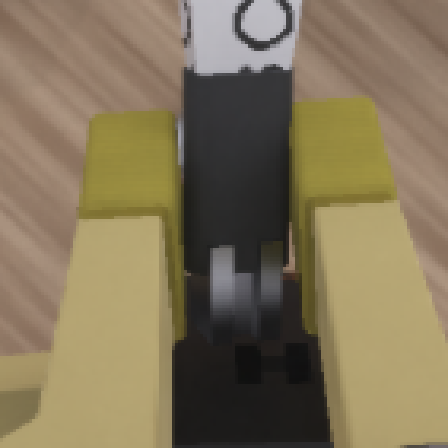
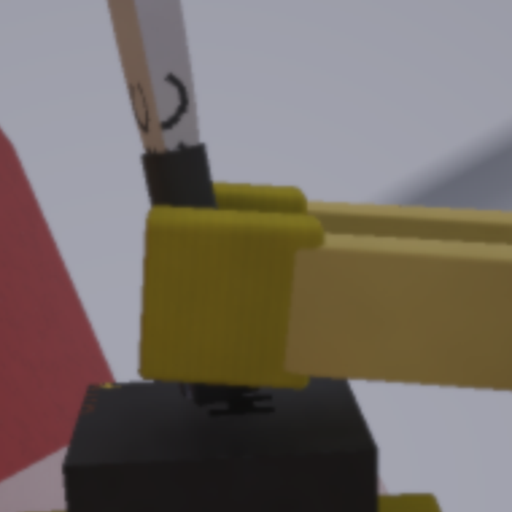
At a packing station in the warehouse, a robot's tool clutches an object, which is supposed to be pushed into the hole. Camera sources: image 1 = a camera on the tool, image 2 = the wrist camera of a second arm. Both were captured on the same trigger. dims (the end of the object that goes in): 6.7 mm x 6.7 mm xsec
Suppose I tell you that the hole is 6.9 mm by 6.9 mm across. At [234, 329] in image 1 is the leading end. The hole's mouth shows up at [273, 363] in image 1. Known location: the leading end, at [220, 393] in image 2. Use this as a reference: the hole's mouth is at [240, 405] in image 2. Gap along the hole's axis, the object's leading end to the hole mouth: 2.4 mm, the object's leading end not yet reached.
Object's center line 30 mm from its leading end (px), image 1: [239, 10]
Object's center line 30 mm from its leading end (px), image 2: [160, 93]
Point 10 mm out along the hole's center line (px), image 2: [237, 312]
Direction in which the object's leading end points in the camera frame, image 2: [0.21, 0.93, 0.32]
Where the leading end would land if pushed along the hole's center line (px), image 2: [221, 415]
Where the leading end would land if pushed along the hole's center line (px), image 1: [234, 352]
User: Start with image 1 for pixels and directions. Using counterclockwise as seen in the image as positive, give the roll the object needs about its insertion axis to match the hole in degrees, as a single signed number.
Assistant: -16
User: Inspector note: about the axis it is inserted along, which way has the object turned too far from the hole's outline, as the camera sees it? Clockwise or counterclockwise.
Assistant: counterclockwise
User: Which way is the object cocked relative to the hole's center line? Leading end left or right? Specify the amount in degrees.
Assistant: Left, 2°
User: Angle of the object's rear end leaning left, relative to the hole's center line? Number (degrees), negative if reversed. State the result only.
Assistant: -2
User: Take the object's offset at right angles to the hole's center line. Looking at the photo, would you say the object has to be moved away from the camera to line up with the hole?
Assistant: No
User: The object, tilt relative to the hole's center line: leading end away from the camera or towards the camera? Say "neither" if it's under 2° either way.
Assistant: Towards
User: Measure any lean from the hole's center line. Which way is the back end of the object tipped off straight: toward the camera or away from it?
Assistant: The back end is tipped away from the camera.
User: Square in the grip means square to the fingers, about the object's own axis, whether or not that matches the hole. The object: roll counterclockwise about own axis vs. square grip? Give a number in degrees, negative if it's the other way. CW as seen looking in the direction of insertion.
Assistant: 17
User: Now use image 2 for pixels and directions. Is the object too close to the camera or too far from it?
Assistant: Too close
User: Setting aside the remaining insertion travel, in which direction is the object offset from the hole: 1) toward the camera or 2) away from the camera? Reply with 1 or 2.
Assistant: 1
